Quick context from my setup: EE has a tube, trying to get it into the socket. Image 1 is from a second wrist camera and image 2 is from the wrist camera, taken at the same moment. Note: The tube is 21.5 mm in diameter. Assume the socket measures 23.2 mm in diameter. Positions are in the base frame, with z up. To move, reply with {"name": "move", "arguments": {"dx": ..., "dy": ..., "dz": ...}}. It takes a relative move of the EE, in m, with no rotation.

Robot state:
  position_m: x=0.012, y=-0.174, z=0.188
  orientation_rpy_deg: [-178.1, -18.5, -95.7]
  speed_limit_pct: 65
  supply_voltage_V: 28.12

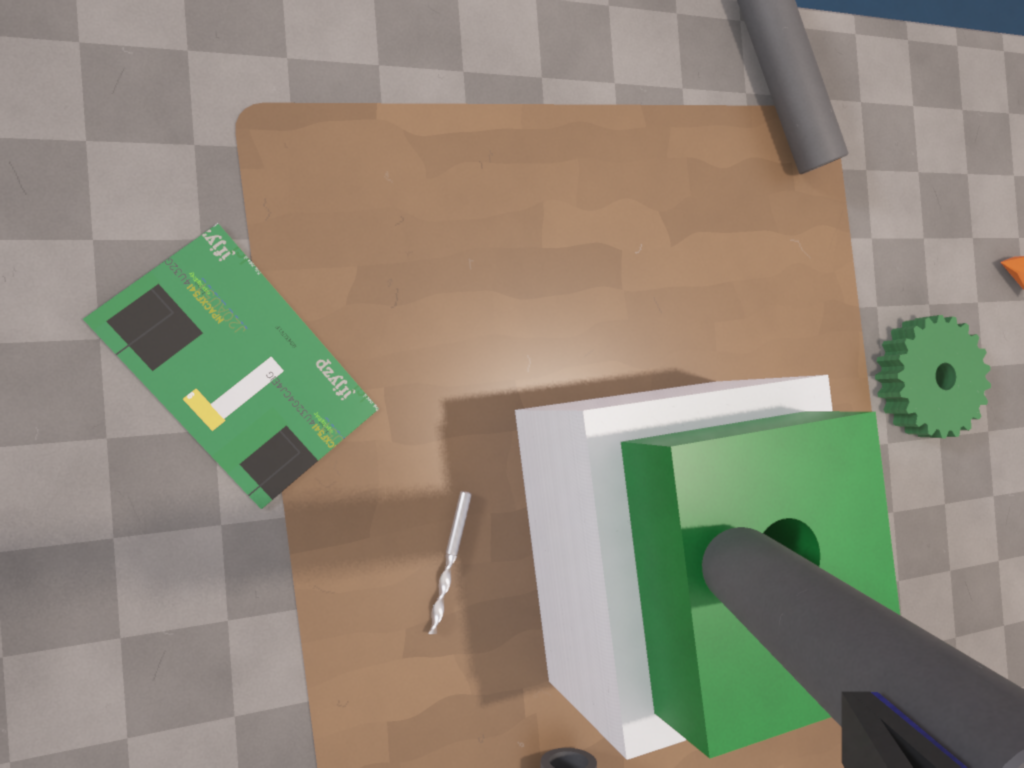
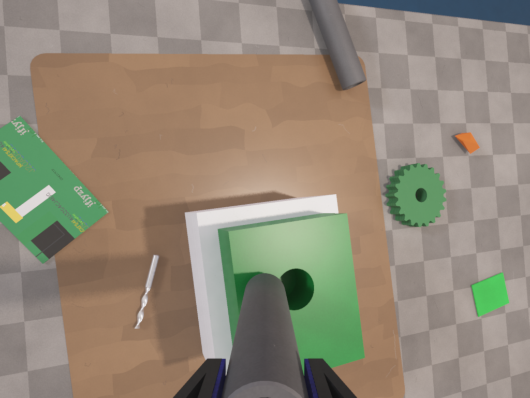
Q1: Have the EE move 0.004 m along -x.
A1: {"name": "move", "arguments": {"dx": -0.004, "dy": 0.000, "dz": 0.000}}
